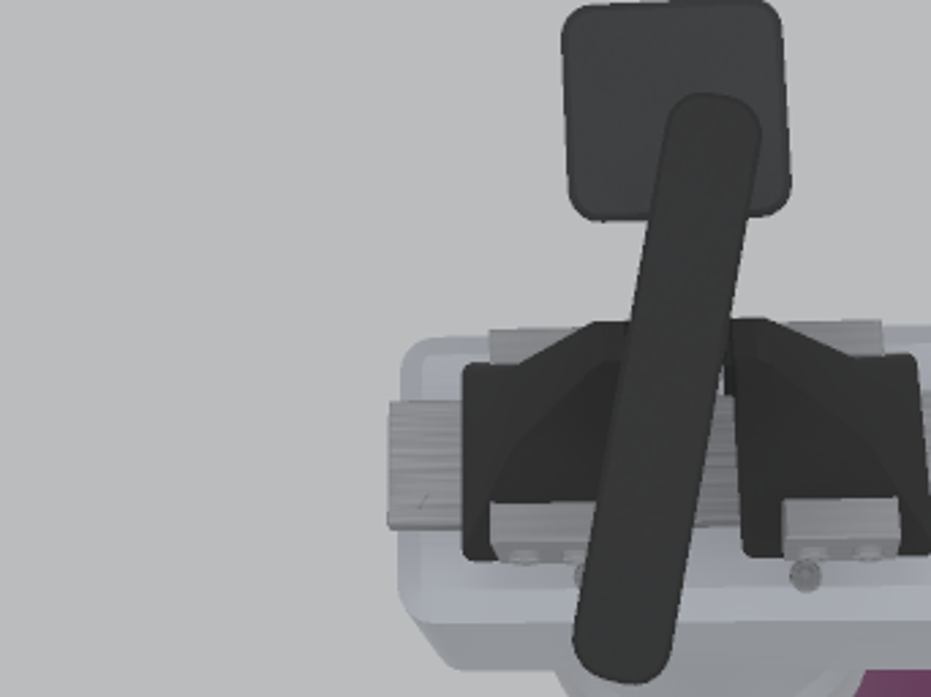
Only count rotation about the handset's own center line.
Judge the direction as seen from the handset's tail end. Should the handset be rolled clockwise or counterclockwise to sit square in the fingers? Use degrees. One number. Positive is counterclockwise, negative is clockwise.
-13
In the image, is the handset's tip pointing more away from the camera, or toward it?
toward
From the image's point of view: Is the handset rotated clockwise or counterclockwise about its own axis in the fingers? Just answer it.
clockwise
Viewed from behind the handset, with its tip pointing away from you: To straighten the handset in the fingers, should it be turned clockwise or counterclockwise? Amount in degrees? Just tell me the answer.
clockwise, 13°
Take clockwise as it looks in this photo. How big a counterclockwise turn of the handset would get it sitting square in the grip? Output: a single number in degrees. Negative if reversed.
13
